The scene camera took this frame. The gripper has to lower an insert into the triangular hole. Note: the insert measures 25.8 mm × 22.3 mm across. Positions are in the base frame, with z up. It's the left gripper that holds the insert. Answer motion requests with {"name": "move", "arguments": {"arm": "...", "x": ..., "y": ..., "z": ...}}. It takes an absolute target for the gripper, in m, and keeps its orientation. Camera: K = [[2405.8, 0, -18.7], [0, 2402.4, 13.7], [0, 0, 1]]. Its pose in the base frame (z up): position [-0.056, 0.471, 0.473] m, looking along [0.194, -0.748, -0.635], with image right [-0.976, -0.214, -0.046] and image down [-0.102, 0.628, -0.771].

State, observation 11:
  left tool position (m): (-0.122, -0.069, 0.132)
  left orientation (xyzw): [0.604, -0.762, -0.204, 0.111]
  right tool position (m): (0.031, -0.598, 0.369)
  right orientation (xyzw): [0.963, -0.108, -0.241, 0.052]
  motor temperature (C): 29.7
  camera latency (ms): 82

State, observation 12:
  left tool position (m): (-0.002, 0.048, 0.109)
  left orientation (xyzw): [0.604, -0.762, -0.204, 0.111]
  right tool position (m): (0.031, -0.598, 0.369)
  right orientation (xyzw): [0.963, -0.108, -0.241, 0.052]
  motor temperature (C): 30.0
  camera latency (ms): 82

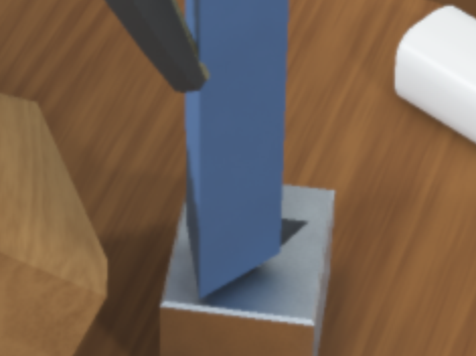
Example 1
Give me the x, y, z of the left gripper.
(-0.002, 0.048, 0.109)
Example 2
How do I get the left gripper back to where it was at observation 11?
{"name": "move", "arguments": {"arm": "left", "x": -0.122, "y": -0.069, "z": 0.132}}
